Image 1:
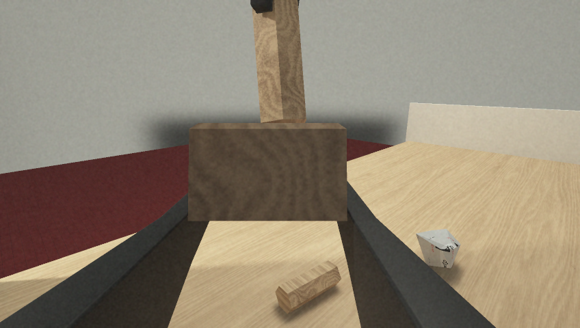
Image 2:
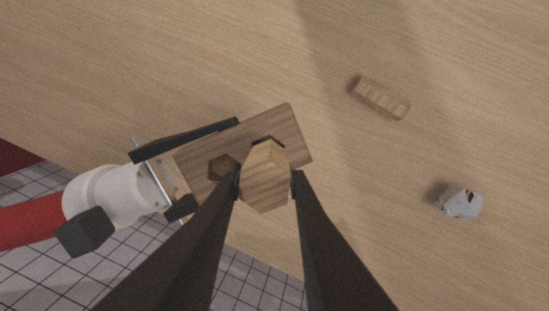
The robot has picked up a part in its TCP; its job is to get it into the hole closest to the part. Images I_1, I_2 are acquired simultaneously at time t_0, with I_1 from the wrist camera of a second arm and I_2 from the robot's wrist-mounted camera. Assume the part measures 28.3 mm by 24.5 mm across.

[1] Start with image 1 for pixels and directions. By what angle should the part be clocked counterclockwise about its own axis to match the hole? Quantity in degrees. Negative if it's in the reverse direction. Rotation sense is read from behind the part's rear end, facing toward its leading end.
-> +1
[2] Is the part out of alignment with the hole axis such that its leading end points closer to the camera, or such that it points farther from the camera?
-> farther
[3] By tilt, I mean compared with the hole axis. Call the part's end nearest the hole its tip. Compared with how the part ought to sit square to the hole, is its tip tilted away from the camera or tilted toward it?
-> Away from the camera
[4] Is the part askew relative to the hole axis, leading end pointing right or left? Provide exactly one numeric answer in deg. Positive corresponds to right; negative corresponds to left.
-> +4
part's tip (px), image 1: (283,122)
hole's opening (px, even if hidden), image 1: (283,144)
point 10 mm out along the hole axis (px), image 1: (283,126)
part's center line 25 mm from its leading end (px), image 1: (280,78)
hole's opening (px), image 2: (267,153)
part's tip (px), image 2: (268,157)
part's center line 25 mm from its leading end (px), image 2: (267,165)
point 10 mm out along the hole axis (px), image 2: (268,156)
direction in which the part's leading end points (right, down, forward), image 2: [0.01, -0.20, 0.98]
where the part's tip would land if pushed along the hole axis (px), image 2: (267,153)
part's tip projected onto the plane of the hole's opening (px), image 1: (283,144)
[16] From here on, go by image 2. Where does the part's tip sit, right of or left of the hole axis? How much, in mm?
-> 0 mm
